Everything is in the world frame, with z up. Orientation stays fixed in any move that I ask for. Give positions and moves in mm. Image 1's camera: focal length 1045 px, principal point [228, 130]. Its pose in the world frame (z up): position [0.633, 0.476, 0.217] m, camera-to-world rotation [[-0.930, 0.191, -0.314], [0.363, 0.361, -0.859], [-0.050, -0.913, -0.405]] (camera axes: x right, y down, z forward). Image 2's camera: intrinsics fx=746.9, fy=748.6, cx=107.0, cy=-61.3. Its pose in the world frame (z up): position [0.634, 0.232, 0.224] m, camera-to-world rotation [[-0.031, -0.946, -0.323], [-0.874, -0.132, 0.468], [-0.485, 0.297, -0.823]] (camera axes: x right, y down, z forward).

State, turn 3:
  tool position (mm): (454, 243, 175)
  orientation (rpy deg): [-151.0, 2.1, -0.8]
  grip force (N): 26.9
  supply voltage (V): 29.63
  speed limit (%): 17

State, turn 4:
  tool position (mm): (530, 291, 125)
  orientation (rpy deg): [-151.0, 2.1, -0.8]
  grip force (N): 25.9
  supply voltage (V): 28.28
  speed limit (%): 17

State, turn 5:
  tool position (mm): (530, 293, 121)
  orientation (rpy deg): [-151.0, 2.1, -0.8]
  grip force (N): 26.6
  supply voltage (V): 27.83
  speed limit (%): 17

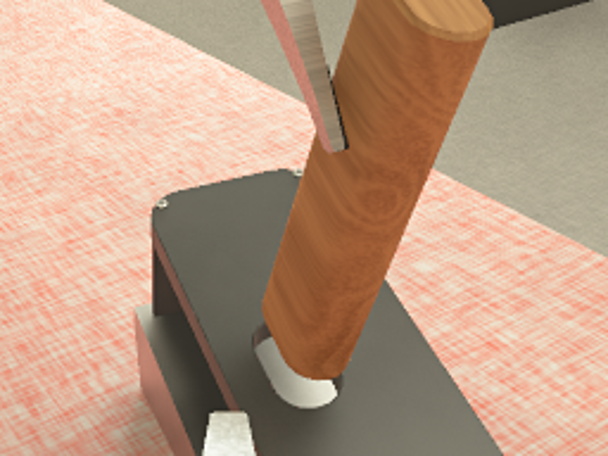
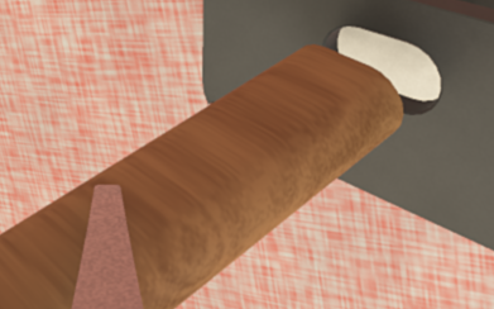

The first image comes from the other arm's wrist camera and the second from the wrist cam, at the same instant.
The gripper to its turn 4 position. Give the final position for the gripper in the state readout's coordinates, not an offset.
(530, 291, 125)
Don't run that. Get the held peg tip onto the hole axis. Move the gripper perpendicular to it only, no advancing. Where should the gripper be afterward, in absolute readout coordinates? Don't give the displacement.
(530, 291, 121)
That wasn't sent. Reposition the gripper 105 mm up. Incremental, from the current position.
(0, 0, 105)
